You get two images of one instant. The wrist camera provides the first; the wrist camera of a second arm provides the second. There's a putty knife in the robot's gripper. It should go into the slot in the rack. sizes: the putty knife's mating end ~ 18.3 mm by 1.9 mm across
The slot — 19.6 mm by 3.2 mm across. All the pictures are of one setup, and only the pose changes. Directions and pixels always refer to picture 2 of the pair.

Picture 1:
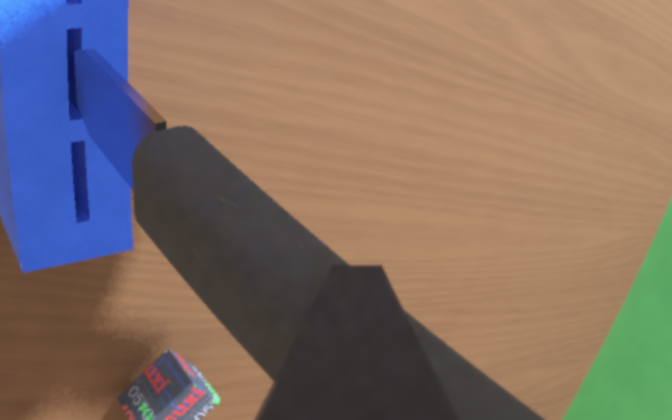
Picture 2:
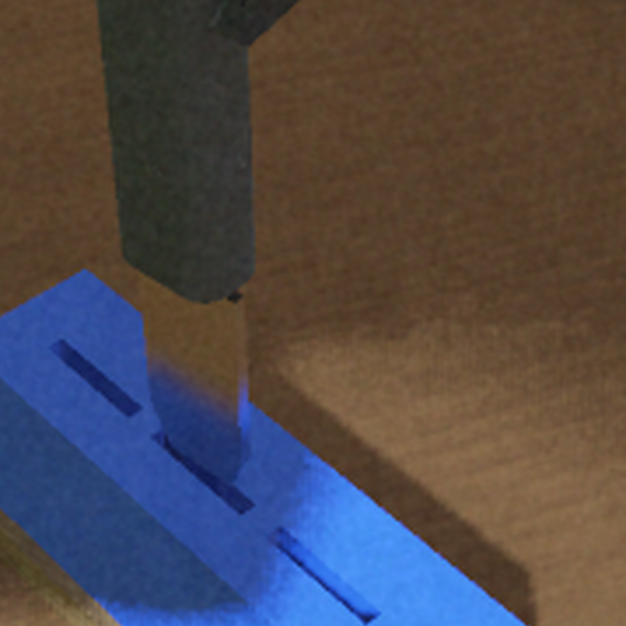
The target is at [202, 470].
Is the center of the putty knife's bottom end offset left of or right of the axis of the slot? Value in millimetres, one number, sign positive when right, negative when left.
-0.1

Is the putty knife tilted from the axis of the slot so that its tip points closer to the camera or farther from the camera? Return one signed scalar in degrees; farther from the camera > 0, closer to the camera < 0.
0
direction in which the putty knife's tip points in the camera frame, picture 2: [0.14, 0.75, 0.64]
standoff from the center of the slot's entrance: 1.5 mm

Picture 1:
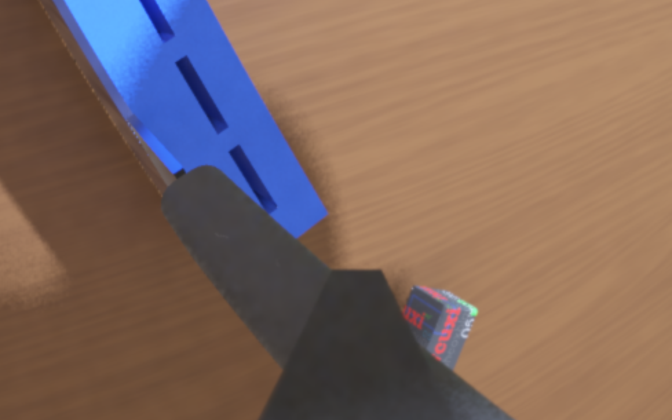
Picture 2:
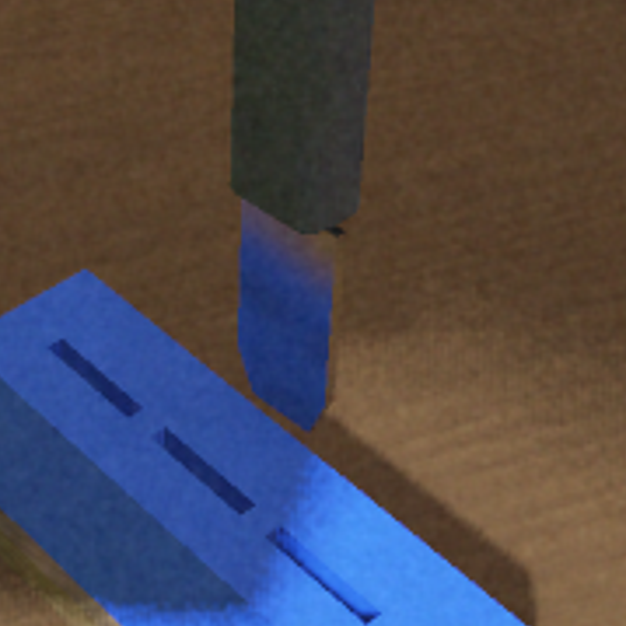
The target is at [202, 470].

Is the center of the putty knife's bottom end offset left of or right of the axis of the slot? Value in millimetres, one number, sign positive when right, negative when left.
+10.8

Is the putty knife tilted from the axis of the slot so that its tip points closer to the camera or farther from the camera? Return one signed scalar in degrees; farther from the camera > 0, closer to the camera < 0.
-5
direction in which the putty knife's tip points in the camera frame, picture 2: [0.07, 0.80, 0.59]
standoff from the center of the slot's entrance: 1.2 mm

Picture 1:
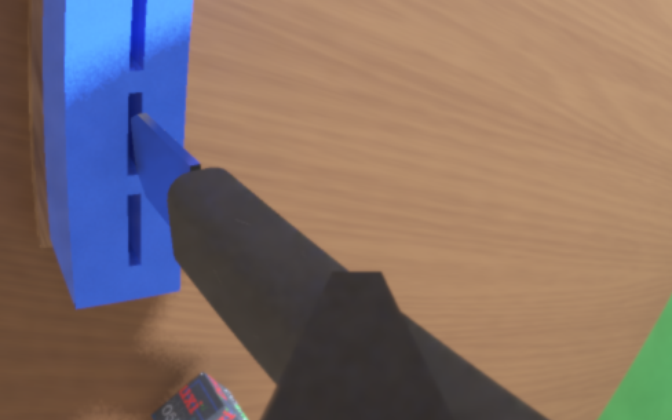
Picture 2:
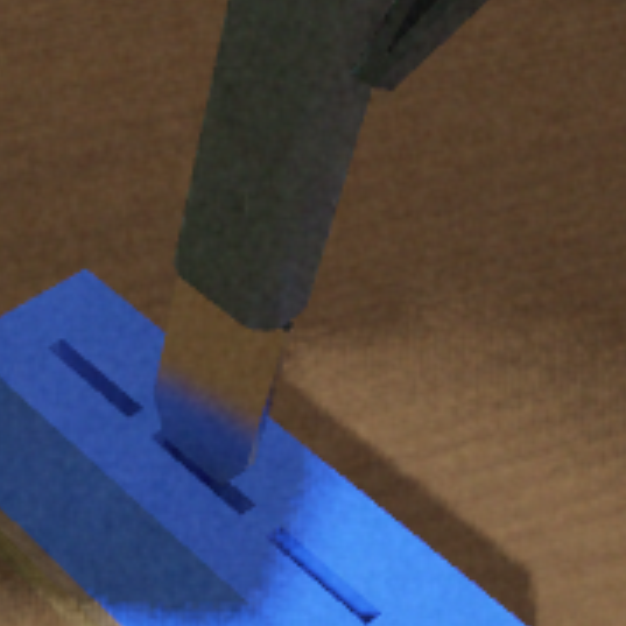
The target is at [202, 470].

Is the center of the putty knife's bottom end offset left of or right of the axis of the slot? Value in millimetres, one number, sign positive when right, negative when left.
-1.2

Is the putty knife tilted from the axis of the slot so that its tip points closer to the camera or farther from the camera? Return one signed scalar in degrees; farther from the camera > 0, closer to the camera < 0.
+4
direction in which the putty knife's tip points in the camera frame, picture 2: [-0.05, 0.68, 0.73]
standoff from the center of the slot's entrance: 0.8 mm
